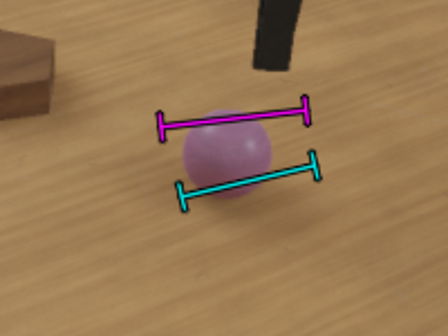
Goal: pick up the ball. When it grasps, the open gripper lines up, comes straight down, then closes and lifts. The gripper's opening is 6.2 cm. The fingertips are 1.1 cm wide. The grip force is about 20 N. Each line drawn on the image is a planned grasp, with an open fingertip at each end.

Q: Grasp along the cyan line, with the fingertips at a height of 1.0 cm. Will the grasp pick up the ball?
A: Yes.
